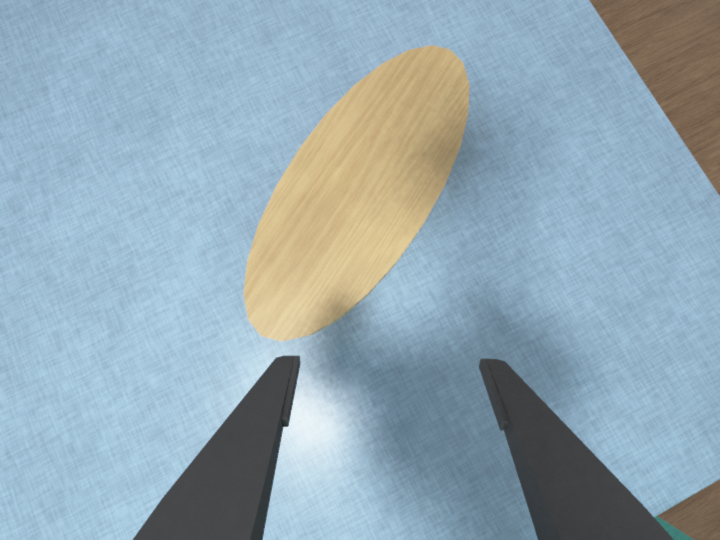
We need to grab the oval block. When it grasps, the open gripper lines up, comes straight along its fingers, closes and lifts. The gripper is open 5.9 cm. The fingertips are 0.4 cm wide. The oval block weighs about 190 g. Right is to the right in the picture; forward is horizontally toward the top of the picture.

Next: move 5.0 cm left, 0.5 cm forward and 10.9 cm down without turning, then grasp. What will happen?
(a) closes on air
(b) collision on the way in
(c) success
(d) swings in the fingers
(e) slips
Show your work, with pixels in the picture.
Open fingertips: (245, 335) and (342, 336)
Their height above the table: 0.5 cm
Way in: clear.
The fingers overlap it by 0.5 cm from their tips.
They meet a corner or a slope.
That's too steep for friction to hold.
Answer: e

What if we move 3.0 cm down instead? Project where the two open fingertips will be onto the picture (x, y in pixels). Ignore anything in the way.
(311, 353) and (457, 355)

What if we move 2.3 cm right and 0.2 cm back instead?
(370, 365) and (549, 368)

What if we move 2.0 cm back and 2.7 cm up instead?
(282, 448) and (515, 451)

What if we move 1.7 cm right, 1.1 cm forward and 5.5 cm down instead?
(353, 326) and (478, 328)

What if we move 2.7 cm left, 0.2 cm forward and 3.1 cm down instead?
(246, 347) and (391, 349)

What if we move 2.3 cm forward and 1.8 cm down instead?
(308, 294) and (462, 296)

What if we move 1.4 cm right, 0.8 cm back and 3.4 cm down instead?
(345, 372) and (488, 374)

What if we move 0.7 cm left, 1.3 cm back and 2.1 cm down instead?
(290, 389) and (446, 392)
